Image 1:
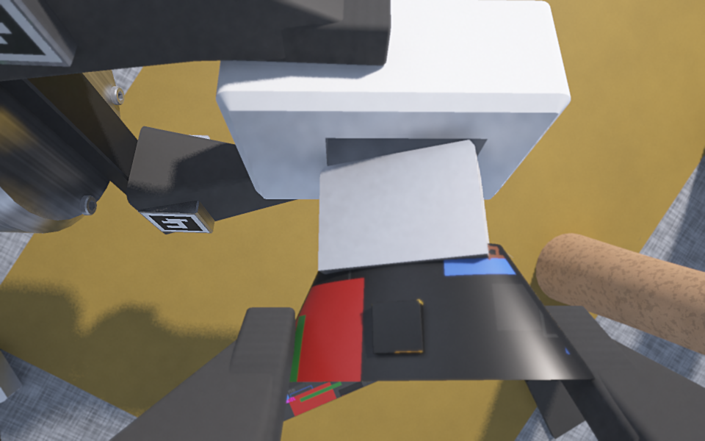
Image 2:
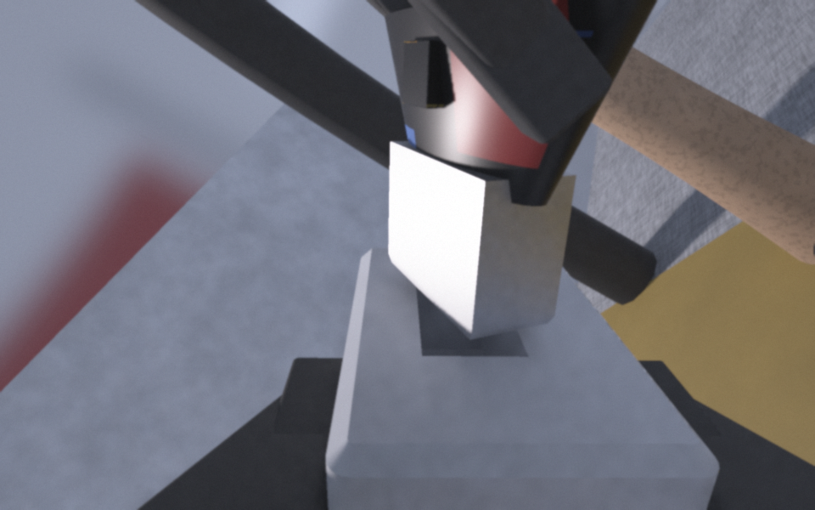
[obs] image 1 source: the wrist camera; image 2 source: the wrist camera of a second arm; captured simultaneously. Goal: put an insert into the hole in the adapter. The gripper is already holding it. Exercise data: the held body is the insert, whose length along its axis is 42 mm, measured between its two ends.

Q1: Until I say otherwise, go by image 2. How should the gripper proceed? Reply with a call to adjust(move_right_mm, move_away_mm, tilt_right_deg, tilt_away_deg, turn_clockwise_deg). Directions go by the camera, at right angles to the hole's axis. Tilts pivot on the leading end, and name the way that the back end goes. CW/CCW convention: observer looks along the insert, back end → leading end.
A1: adjust(0.3, 0.5, 0, 0, 22)
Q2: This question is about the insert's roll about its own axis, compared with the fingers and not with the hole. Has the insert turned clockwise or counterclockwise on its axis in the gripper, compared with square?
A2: counterclockwise
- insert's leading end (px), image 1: (400, 168)
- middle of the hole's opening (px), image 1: (401, 157)
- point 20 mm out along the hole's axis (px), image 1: (406, 246)
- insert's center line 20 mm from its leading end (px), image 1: (405, 260)
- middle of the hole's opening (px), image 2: (461, 303)
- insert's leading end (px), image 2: (460, 289)
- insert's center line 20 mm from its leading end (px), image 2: (469, 169)
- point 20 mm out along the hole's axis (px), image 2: (469, 188)
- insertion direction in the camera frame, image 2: [-0.02, 0.93, 0.37]
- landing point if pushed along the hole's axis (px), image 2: (459, 304)
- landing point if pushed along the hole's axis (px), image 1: (400, 156)
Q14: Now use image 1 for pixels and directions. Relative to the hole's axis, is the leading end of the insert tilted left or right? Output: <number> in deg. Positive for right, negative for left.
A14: 0
